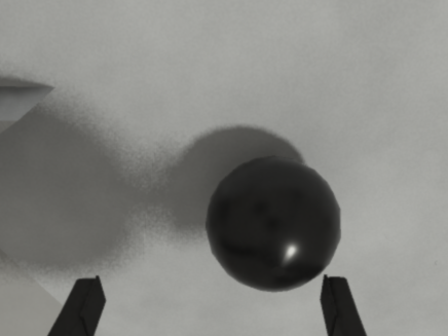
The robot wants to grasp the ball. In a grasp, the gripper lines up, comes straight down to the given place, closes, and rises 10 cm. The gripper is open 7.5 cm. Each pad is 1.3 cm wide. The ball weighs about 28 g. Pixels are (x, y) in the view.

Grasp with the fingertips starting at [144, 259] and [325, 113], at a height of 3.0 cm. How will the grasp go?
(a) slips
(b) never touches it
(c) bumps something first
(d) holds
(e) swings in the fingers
a
